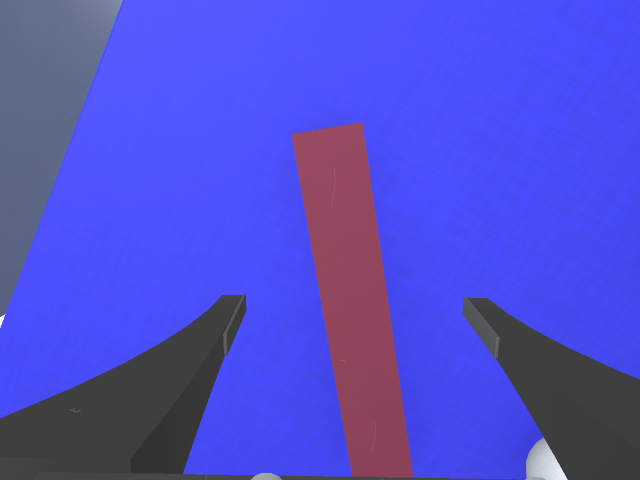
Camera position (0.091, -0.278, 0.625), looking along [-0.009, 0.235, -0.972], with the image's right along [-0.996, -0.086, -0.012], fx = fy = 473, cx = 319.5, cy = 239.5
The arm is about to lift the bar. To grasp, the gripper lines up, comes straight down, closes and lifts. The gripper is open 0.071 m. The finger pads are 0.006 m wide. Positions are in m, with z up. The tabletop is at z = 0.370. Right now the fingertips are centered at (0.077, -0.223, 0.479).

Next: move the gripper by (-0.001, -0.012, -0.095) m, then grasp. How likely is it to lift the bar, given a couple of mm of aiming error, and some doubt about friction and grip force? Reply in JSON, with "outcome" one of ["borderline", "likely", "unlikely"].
{"outcome": "likely"}
